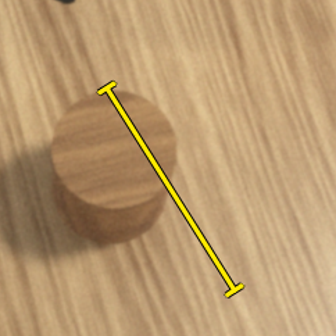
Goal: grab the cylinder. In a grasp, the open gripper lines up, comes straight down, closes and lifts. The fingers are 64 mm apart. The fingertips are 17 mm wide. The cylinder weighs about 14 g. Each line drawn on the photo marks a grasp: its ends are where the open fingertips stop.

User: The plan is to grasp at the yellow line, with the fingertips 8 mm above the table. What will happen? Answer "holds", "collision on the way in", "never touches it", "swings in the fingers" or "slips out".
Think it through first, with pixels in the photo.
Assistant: Open fingertips: (106, 88) and (234, 290)
Way in: clear.
The fingers overlap it by 23 mm from their tips.
Width at the pads: 29 mm
Once gripped, the pads press on it about 15° from head-on.
Weight: about 14 g
Center of mass: (111, 169), 11 mm horizontally from the middle of where it's gripped
The pads can hold that.
Answer: holds
